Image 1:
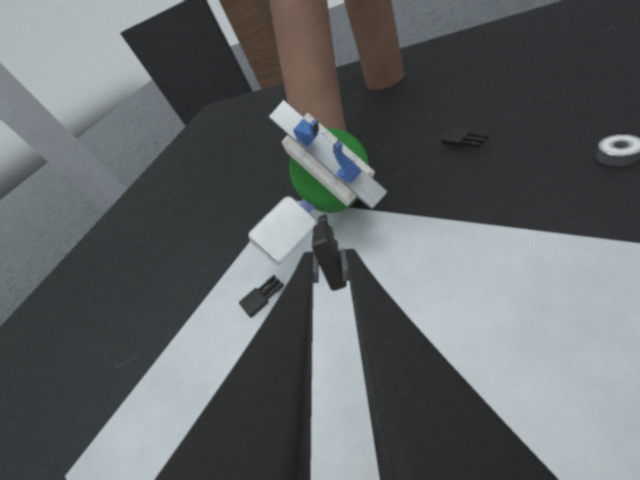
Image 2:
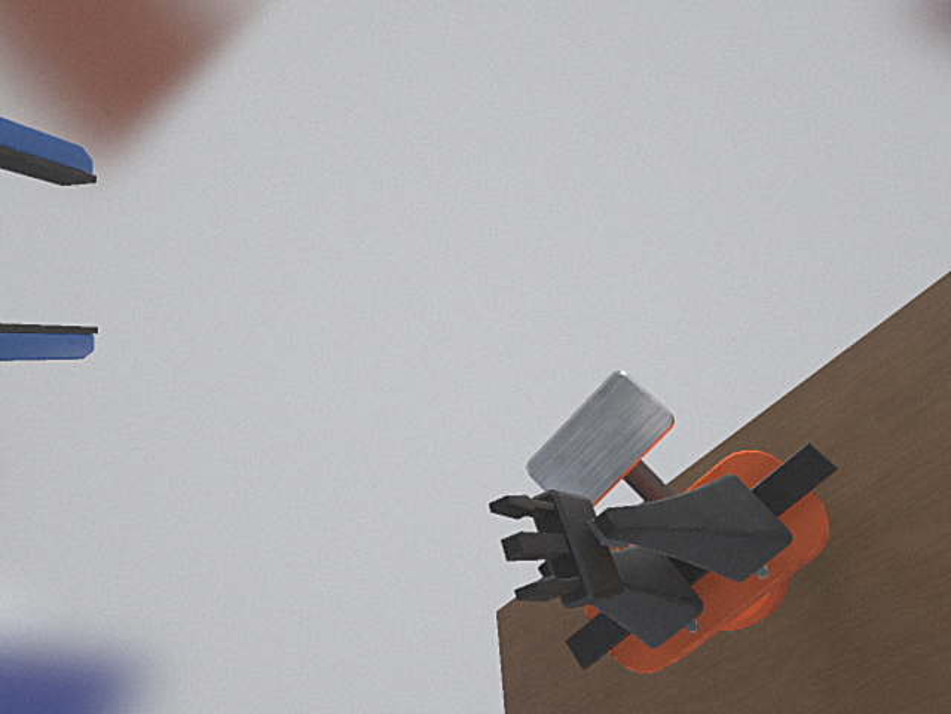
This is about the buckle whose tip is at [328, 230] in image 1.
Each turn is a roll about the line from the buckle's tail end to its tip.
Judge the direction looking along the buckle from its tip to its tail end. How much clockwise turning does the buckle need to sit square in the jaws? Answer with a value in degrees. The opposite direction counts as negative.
-18
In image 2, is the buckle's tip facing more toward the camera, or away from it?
toward
